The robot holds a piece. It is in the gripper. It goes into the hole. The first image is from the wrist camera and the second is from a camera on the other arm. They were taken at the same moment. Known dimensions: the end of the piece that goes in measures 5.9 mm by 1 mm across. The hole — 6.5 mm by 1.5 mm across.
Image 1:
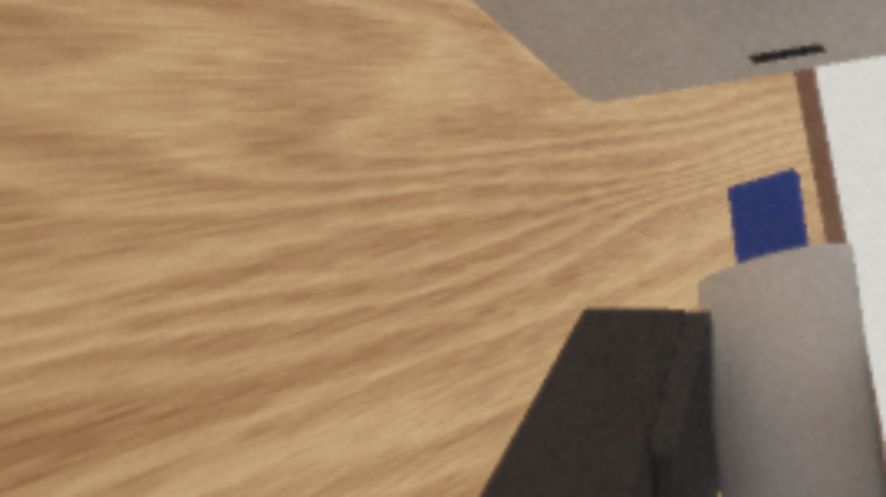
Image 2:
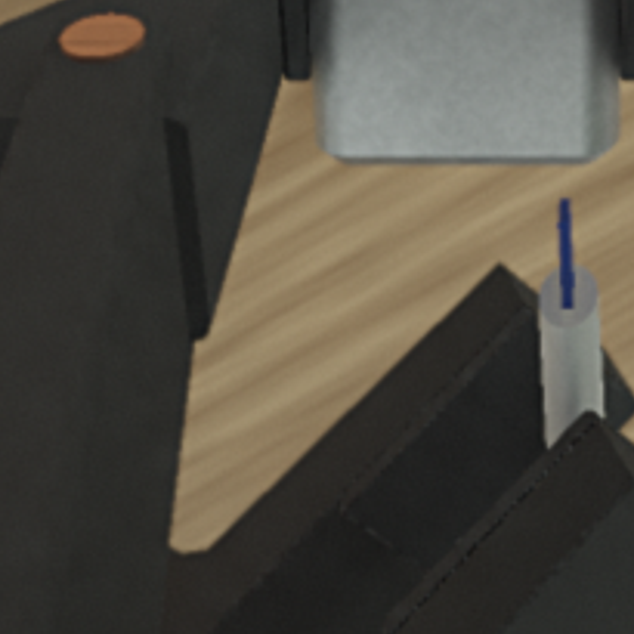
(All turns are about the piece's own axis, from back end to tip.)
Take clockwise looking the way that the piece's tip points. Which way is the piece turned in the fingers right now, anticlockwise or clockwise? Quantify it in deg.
anticlockwise, 21°
